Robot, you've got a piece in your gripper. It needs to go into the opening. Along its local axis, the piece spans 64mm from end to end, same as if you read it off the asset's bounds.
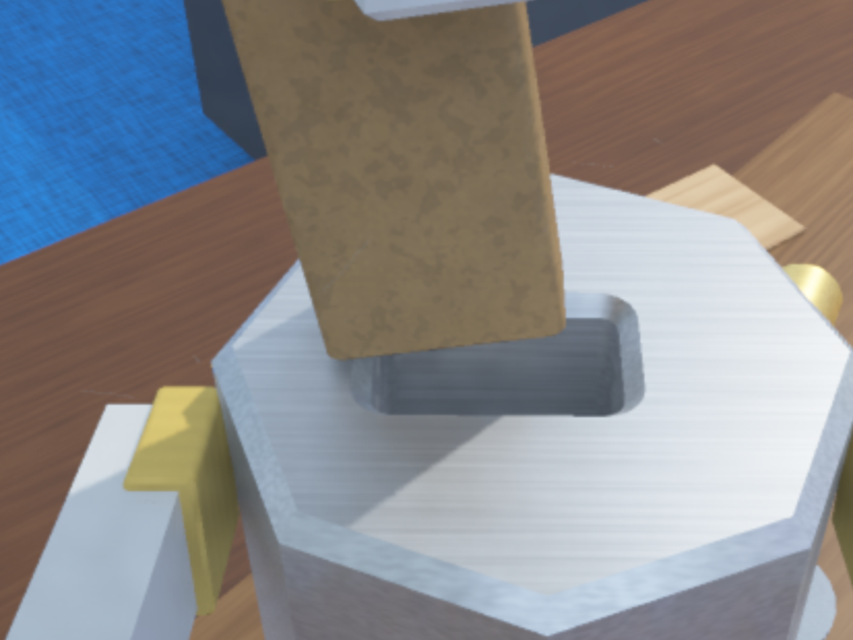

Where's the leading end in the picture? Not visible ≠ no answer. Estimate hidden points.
(448, 310)
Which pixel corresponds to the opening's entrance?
(498, 350)
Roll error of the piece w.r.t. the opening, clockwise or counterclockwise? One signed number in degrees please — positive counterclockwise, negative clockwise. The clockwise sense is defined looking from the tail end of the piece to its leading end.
0
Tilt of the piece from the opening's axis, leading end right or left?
Right
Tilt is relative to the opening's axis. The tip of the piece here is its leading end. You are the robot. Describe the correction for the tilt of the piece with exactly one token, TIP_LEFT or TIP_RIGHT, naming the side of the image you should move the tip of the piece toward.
TIP_LEFT
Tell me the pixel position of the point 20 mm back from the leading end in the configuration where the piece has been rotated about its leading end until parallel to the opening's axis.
(444, 155)
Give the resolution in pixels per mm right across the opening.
9.3
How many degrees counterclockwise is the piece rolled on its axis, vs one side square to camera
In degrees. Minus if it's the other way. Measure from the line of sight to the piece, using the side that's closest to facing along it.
-9
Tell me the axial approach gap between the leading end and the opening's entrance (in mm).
2.4
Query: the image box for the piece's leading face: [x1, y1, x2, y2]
[332, 262, 561, 361]
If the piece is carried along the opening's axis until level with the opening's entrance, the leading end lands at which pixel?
(448, 327)
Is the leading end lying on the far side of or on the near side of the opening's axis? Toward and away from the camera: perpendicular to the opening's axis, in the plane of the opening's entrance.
Far side
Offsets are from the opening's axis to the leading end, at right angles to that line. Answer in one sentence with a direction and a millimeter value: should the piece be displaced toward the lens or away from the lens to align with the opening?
It should be displaced 4.0 mm toward the lens.
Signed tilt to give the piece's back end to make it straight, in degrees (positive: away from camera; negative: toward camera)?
-4°
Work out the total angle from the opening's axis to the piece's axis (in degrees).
10
